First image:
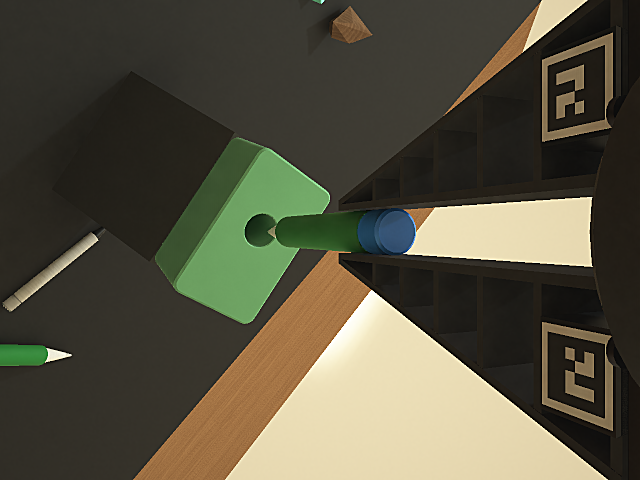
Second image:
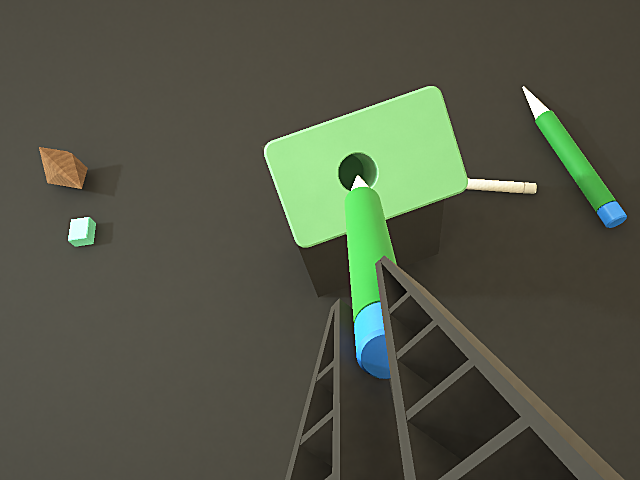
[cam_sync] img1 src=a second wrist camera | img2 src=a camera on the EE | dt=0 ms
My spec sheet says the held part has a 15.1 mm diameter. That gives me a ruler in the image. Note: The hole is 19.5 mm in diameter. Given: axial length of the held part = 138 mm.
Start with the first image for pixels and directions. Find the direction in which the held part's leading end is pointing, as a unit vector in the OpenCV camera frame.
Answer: [-0.39, 0.00, 0.92]
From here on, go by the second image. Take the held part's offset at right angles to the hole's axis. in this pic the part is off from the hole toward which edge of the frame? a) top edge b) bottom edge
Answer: b
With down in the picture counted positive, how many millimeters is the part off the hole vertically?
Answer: 1.7 mm
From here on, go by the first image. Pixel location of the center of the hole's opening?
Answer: [261, 230]
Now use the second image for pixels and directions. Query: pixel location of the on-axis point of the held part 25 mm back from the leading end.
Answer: [361, 195]
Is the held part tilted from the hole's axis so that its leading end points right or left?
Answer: Right
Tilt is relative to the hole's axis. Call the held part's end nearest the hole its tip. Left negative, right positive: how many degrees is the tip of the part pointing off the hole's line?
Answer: 5°
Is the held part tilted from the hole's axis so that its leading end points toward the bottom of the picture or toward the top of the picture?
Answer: Up
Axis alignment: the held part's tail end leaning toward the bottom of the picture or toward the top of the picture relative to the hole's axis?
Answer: Down
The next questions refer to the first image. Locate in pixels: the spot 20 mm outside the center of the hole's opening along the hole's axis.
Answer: [275, 240]
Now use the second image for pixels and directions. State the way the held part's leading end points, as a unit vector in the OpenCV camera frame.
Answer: [0.00, -0.41, 0.91]
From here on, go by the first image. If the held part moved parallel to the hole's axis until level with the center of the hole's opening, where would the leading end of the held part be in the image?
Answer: [261, 226]
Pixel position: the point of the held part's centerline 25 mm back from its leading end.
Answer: [283, 231]
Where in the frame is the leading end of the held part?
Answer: [269, 231]
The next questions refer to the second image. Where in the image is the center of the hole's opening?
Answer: [358, 172]
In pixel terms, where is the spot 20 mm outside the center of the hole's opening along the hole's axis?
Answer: [364, 173]
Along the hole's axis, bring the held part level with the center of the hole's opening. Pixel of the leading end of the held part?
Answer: [354, 176]
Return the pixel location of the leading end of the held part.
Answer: [358, 177]
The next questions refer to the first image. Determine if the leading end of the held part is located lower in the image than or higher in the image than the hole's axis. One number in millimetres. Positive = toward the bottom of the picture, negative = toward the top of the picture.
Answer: -2.3
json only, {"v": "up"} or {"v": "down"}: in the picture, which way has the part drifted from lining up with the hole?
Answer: {"v": "up"}
